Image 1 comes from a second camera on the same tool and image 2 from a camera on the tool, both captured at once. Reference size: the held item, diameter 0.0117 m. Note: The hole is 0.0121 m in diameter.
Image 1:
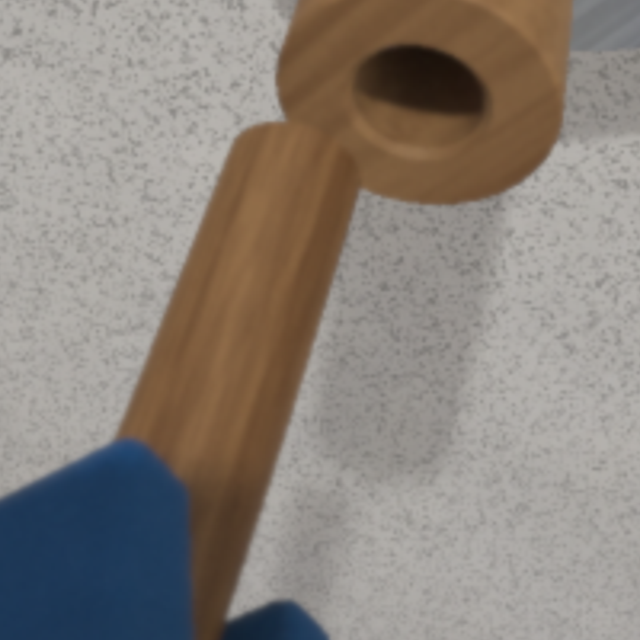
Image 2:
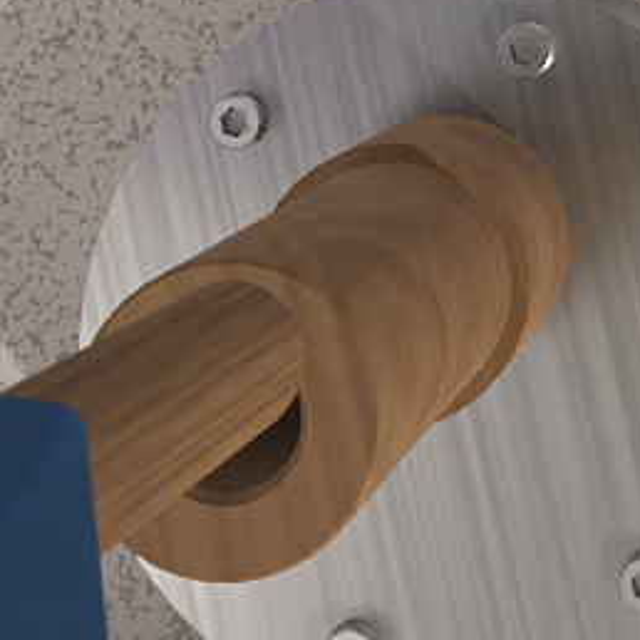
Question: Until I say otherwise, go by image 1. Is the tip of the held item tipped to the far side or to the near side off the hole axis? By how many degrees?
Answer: 1.7 degrees to the near side

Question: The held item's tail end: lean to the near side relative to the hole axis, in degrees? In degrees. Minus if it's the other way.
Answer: -1.7

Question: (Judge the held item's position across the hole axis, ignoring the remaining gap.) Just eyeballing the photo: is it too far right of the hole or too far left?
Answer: It's too far left.

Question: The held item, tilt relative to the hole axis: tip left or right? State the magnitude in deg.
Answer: 1.3 degrees right

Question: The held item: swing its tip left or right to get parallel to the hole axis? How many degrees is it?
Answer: 1.3 degrees left

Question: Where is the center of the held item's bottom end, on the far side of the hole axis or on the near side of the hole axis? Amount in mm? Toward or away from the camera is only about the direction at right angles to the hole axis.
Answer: 2.7 mm to the far side

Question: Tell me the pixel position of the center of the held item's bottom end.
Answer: (294, 171)

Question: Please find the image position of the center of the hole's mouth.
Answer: (417, 103)

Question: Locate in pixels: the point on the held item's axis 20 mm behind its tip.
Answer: (230, 355)

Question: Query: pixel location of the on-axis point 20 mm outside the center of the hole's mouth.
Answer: (379, 269)

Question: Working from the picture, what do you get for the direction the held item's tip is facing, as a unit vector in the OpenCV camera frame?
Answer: [0.32, -0.74, 0.59]

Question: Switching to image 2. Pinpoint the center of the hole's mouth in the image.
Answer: (225, 421)

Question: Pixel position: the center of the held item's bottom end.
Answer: (228, 359)

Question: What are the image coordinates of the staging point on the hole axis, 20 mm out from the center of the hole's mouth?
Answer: (91, 530)

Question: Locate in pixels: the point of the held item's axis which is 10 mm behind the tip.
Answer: (162, 402)

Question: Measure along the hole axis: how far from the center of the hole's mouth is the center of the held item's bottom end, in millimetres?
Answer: 9.6 mm

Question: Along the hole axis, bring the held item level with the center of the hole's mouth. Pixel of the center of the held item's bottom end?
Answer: (281, 320)

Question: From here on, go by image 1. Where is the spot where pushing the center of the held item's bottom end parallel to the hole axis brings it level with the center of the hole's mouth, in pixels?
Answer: (316, 99)

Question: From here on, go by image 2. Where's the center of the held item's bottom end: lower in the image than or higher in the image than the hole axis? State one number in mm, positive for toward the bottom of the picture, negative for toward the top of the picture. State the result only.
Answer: -8.1

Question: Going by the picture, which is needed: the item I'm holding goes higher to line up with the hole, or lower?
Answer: lower
